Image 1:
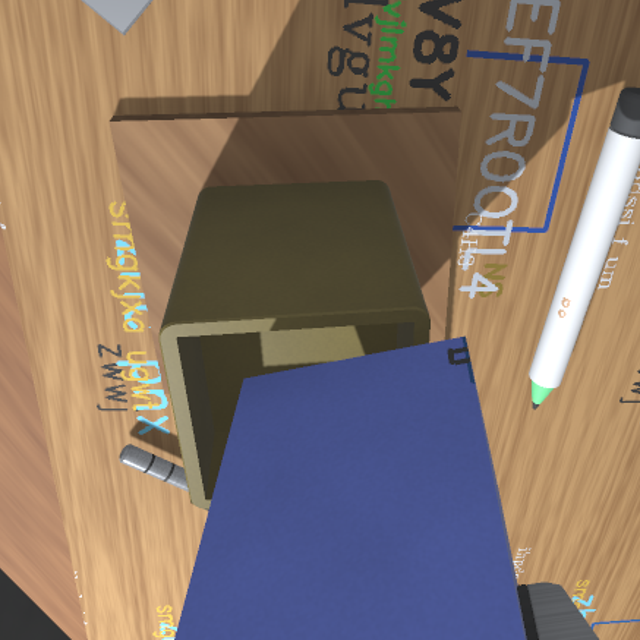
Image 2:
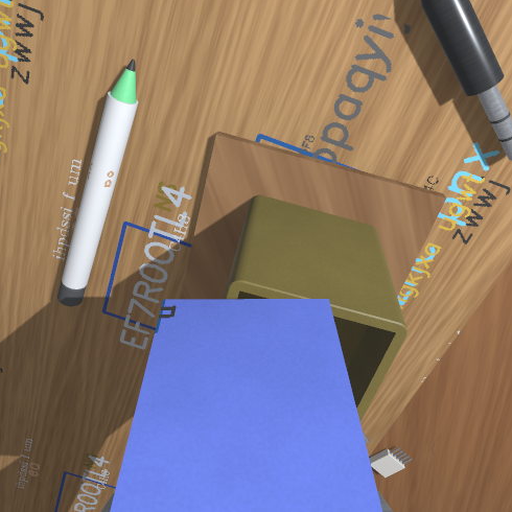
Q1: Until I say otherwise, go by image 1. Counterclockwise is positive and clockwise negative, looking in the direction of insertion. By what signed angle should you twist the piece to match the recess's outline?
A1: -14°

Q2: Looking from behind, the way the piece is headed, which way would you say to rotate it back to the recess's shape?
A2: Clockwise.

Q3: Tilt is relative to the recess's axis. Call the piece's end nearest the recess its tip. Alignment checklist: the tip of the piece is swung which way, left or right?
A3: right

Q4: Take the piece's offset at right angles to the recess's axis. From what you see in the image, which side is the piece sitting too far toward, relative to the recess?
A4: The right

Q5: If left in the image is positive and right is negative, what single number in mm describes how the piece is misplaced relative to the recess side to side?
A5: -15 mm

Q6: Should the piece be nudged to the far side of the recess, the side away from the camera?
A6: No
